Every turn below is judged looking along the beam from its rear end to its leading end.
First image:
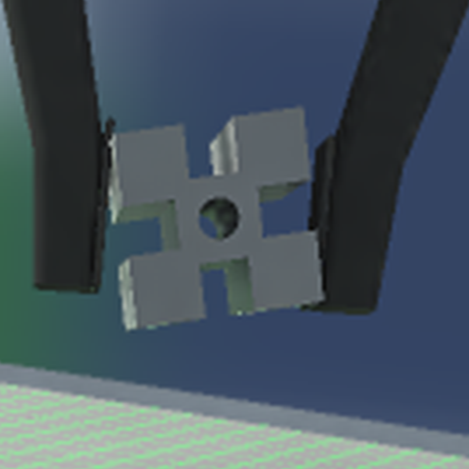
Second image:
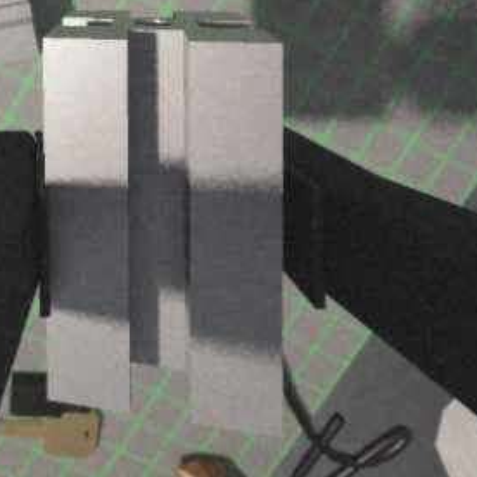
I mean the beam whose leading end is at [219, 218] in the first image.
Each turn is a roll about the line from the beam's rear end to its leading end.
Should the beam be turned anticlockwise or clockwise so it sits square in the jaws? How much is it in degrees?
Anticlockwise, 12 deg

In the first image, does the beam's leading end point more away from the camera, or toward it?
Toward

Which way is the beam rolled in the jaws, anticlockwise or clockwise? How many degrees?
Clockwise, 12 deg
